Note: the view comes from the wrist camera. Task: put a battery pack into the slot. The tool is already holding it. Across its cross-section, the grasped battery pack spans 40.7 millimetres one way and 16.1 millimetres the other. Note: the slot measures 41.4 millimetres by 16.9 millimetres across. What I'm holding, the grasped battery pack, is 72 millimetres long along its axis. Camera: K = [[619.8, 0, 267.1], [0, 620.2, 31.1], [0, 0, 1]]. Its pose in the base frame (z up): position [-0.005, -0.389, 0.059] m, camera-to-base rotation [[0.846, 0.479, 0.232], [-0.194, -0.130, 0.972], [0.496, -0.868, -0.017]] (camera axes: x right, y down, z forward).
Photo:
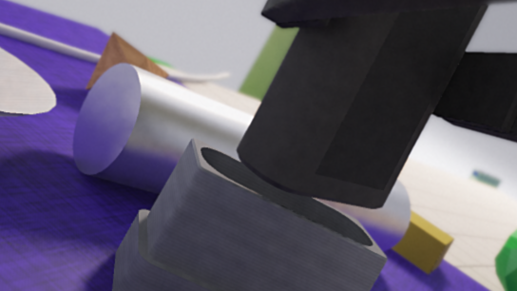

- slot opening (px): (287, 196)
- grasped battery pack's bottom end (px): (311, 183)
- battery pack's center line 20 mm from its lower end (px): (357, 97)
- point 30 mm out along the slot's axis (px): (359, 71)
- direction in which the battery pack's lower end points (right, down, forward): [-0.46, 0.89, 0.03]
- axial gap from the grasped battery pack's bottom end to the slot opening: 5 mm
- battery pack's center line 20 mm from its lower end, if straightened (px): (360, 98)
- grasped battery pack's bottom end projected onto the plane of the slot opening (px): (299, 206)
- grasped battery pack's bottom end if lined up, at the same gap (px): (300, 174)
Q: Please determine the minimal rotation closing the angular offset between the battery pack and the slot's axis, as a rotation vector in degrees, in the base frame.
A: [0, 2, 0]
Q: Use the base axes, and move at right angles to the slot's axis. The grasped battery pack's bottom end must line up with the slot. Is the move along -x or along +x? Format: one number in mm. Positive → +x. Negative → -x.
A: -2
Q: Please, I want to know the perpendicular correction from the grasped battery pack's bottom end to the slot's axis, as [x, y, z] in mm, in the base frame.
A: [-1.9, 3.3, 0.0]
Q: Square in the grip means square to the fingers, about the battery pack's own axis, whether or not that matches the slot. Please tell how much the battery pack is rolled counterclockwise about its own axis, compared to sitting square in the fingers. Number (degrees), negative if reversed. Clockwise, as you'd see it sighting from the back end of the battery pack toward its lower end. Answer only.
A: 32
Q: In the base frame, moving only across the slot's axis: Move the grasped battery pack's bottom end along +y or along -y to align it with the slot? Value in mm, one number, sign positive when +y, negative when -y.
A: 3
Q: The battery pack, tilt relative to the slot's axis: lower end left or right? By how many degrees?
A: right, 2 degrees
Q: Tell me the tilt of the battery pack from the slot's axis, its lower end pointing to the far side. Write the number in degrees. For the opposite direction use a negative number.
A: 1
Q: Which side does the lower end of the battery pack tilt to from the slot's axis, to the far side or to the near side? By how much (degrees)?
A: far side, 1 degree
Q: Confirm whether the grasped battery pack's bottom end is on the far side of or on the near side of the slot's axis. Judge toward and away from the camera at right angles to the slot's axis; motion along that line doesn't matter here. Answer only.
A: near side
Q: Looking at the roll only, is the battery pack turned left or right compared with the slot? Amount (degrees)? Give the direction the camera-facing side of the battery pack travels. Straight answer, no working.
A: right, 32 degrees
